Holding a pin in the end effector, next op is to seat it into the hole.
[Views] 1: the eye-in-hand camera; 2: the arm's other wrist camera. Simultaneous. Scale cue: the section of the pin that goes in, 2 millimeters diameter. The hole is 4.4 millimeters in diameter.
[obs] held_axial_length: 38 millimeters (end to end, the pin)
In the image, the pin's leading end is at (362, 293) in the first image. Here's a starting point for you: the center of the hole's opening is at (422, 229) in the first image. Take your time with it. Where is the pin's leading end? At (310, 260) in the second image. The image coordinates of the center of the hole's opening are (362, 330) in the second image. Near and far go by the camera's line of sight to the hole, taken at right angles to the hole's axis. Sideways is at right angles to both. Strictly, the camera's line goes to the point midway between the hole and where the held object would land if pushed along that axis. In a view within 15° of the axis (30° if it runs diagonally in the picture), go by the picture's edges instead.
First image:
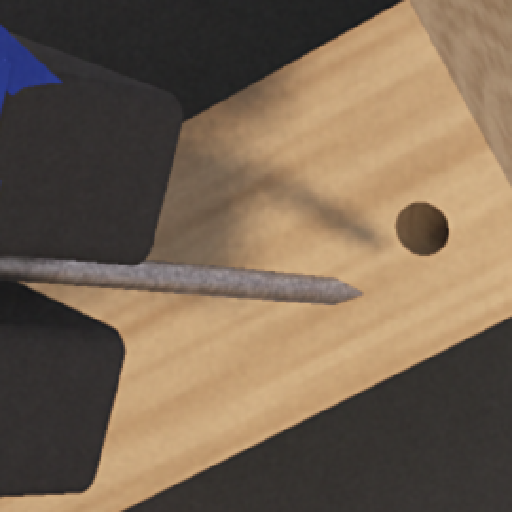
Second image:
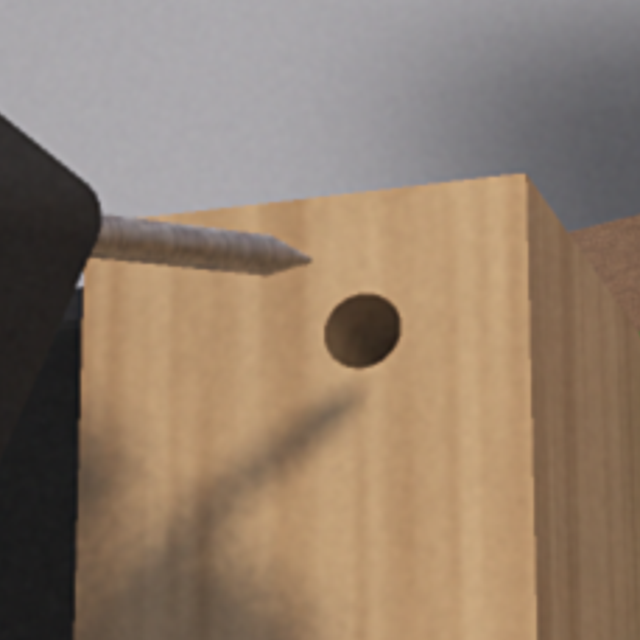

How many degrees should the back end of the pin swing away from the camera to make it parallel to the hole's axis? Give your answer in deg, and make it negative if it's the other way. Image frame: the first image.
-13

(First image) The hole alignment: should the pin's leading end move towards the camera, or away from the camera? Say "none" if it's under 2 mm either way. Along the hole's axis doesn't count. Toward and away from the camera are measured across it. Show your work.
The first image: tip at (362, 293), hole at (422, 229)
The second image: tip at (310, 260), hole at (362, 330)
Let g be the gap along the axis, d the offset away from the first image's camera, and s the offset downward in the first image
s ≈ 1.9 mm
In the first image it looks 6.1 mm out along the axis: 0.37 g + 0.93 d - 0.02 s = 6.1
In the second image it looks 4.2 mm out along the axis: 0.47 g - 0.7 d - 0.54 s = 4.2
Solving: g = 13.2 mm, d = 1.4 mm
Answer: none

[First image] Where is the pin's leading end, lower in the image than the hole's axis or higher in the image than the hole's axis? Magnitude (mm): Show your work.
Tip at (362, 293), hole at (422, 229)
Gap along the axis ≈ 13.1 mm
Pushed straight in, it lands at (420, 257)
Its miss has a component of 23.9 px down in the image
Scale that way ≈ 12.88 px/mm
Offset = 23.9 / 12.88 = 1.9 mm
Answer: 1.9 mm lower
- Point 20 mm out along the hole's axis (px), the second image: (217, 184)
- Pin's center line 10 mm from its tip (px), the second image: (157, 242)
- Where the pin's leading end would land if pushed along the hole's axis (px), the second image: (397, 349)

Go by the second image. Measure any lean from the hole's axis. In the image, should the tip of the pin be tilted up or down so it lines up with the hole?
down

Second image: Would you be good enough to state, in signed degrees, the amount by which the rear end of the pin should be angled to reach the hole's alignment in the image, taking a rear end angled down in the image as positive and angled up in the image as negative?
-14°

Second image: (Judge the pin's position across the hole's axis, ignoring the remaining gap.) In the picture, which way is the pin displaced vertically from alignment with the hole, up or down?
Down
